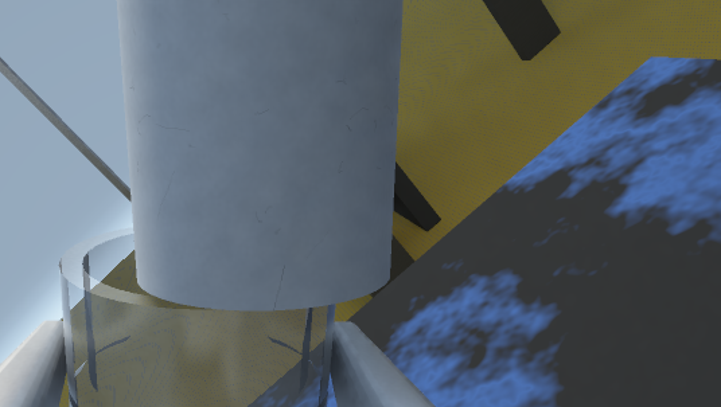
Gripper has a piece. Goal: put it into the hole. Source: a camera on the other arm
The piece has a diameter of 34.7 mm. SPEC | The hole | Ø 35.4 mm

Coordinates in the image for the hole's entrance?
(199, 258)

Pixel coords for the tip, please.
(261, 271)

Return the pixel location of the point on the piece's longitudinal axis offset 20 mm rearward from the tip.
(260, 122)

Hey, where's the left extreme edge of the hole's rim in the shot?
(84, 255)

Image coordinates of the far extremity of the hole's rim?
(203, 227)

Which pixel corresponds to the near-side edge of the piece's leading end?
(267, 310)

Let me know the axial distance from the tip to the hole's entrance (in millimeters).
2

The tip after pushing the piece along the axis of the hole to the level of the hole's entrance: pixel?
(261, 282)

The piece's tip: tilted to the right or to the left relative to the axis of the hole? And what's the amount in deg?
2.8° right

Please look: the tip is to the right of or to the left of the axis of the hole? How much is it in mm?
9 mm right

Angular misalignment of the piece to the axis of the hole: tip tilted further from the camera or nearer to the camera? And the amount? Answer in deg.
3.7° nearer

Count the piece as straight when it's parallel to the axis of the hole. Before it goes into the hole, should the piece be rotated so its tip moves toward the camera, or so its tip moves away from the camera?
It should be rotated so its tip moves away from the camera.

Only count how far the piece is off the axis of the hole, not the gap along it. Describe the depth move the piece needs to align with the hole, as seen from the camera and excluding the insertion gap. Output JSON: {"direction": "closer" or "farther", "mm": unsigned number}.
{"direction": "farther", "mm": 10}

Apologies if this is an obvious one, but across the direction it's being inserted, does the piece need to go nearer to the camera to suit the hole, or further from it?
further
